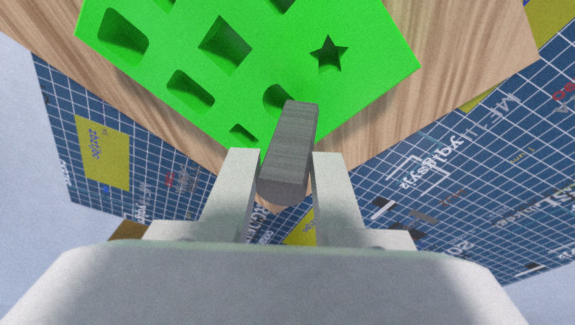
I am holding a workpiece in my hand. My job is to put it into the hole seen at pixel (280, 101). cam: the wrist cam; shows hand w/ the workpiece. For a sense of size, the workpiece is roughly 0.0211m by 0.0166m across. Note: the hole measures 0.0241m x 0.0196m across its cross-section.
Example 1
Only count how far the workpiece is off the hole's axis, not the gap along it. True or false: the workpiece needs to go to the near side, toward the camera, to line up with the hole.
False
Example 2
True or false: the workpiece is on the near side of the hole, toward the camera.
True
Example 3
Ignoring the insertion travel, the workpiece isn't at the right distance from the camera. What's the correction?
Move it farther from the camera.
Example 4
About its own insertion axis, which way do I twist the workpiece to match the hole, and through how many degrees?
Clockwise, through 42 degrees.
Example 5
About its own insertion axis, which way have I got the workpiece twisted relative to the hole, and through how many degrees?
Counterclockwise, through 42 degrees.
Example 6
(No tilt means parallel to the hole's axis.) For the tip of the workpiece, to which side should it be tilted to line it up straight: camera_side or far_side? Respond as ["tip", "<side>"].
["tip", "far_side"]
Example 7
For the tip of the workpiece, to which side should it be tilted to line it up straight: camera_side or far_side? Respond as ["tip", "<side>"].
["tip", "far_side"]
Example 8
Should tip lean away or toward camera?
away
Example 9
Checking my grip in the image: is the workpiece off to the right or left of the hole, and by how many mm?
Right, 13.4 mm
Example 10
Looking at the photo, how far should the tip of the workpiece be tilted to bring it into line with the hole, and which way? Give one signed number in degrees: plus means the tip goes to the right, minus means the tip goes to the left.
-4°
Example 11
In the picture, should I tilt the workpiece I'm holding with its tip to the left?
Yes
